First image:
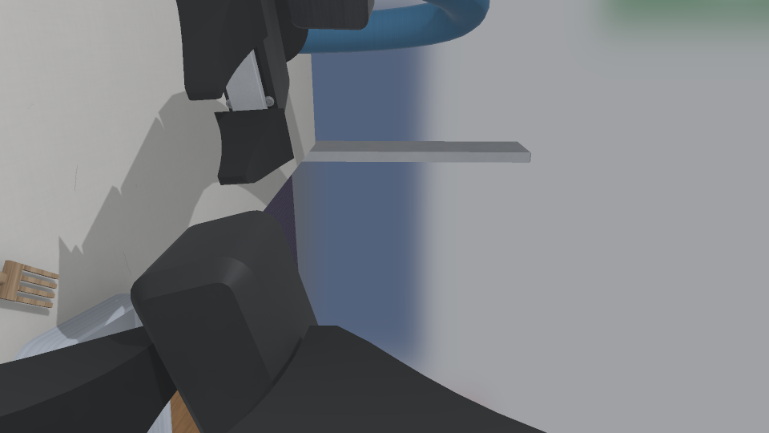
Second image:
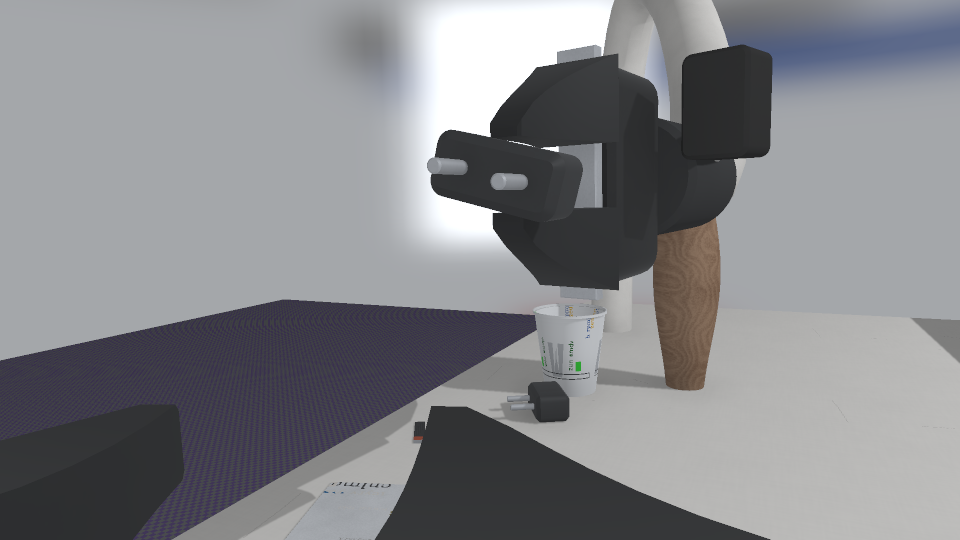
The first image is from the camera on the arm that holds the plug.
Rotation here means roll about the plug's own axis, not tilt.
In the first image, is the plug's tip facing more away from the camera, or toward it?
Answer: away

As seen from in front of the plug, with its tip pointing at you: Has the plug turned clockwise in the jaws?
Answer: yes

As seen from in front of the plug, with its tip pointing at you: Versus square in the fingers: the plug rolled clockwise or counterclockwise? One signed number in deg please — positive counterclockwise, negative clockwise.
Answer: -14.9

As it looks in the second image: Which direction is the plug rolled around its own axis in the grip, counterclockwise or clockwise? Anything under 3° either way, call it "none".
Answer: clockwise

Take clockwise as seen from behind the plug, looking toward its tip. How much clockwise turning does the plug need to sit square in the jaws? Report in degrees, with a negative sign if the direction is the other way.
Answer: 14.9
